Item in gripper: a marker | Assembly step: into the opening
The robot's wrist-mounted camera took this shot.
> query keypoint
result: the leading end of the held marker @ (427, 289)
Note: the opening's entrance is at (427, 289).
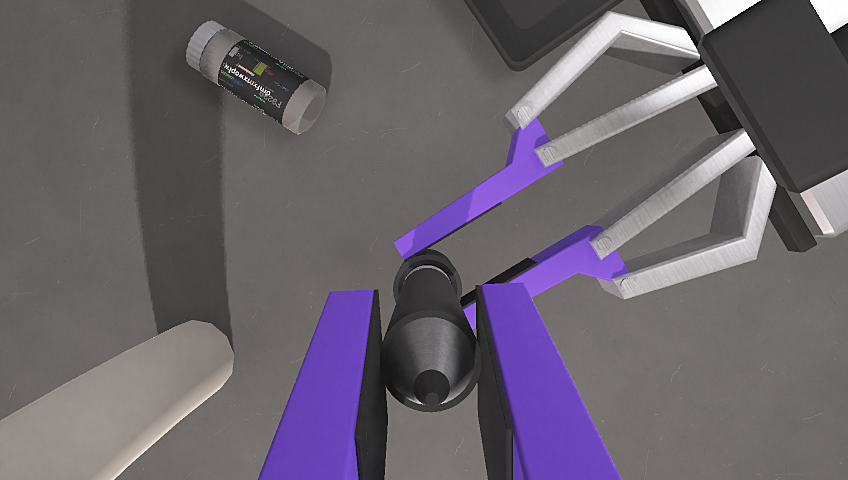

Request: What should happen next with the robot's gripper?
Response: It's lined up and straight, so slide it straight in.
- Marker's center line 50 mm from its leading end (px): (427, 310)
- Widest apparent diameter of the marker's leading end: 42 px
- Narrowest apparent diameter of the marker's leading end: 42 px
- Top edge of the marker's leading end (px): (427, 268)
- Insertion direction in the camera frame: [0.00, -0.02, 1.00]
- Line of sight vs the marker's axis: 5.7°
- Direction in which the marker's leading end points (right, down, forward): [0.00, -0.02, 1.00]

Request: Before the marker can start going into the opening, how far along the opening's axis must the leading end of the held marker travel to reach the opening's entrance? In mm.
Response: Can't tell exactly from nearly end-on: probably 0 to 12 mm. A look from the side would settle it.
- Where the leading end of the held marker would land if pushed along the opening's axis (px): (426, 288)
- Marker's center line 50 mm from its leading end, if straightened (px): (427, 310)
